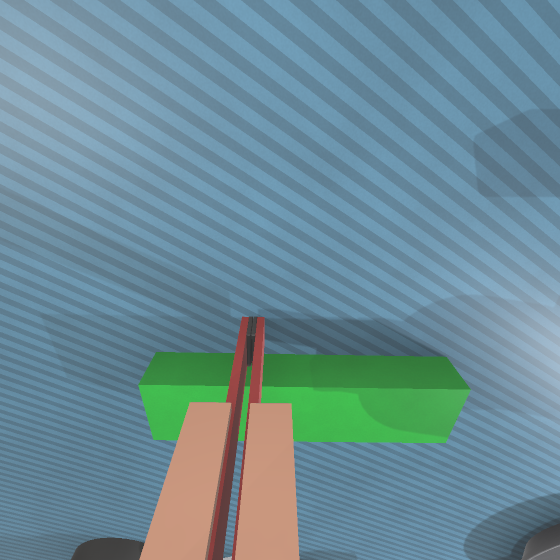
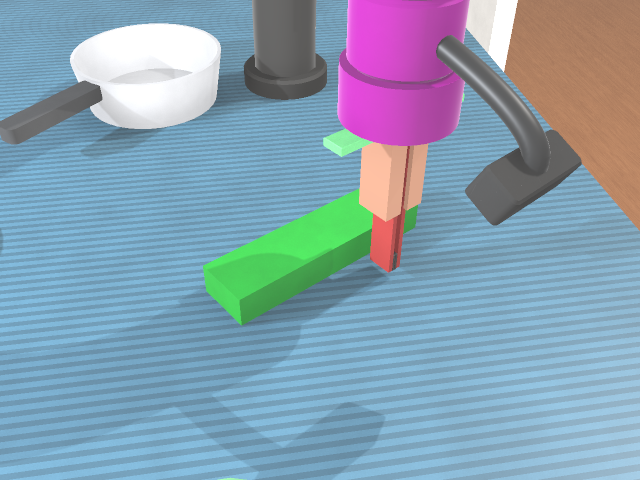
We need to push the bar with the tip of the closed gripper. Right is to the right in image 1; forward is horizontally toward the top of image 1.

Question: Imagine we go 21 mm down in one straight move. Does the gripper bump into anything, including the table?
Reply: Yes
